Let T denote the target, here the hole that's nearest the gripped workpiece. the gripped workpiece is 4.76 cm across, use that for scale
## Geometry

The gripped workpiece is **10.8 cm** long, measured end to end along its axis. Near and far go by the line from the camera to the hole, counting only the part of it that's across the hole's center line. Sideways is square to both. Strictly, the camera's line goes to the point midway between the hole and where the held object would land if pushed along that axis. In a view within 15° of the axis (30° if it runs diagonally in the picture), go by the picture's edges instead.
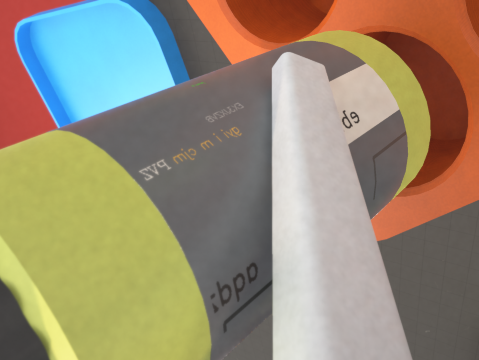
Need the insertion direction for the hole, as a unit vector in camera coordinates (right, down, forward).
[0.66, -0.40, 0.63]

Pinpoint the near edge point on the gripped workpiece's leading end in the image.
[410, 76]

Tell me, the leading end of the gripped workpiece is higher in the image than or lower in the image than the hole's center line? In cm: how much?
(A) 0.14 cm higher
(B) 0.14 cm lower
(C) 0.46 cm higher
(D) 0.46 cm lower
C

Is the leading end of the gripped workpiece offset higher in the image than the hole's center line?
yes

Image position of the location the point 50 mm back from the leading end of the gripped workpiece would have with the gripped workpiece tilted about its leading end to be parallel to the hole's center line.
[219, 197]

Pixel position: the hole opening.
[379, 116]

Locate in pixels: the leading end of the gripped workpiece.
[345, 119]

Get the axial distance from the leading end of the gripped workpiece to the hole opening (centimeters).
1.97 cm

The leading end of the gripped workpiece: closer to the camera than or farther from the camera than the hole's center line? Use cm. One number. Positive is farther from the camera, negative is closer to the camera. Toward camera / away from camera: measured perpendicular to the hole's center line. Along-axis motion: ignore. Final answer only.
-0.32

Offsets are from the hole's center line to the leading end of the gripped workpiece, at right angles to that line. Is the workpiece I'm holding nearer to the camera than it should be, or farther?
It's nearer than it should be.

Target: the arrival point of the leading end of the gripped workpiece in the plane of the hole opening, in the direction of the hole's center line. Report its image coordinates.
[379, 98]

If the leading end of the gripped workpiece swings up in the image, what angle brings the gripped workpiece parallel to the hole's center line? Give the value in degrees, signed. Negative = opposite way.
0
